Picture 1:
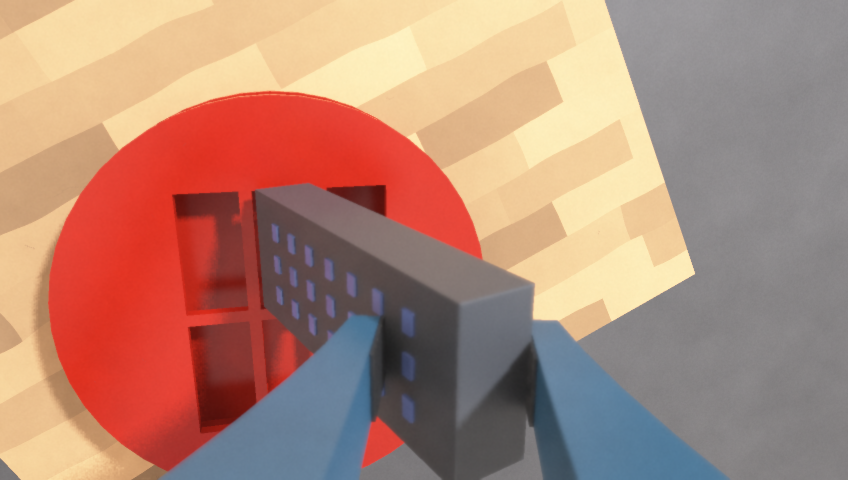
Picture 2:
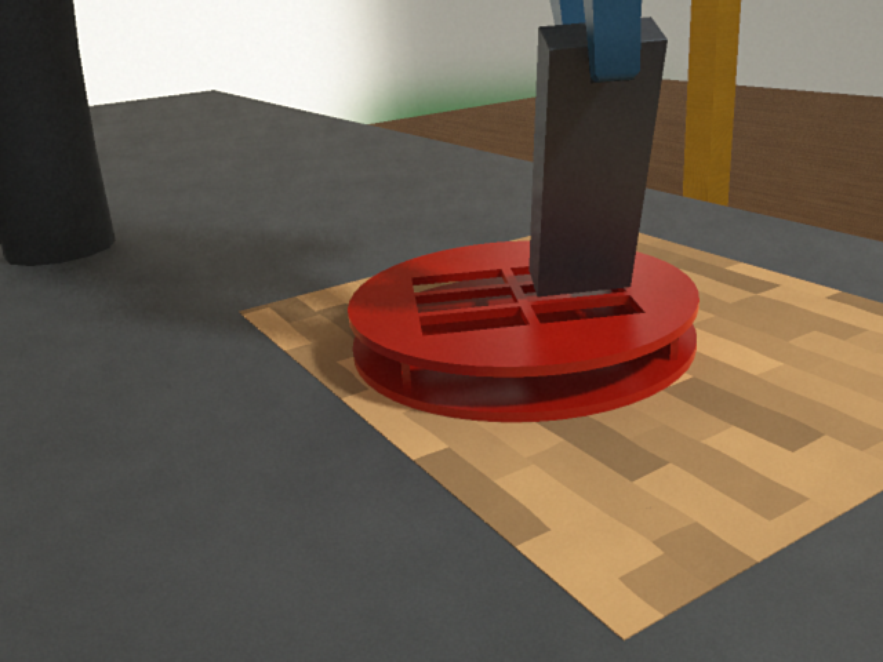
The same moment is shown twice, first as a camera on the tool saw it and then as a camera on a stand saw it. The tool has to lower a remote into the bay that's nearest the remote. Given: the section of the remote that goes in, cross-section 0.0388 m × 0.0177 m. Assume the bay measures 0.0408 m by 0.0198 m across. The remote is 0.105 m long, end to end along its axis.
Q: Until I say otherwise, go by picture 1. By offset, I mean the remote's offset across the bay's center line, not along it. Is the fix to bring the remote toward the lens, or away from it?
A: Away from the lens, 3.0 mm.

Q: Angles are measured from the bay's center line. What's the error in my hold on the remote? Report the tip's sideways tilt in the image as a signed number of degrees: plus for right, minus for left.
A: -20°

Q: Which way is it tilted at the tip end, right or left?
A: left
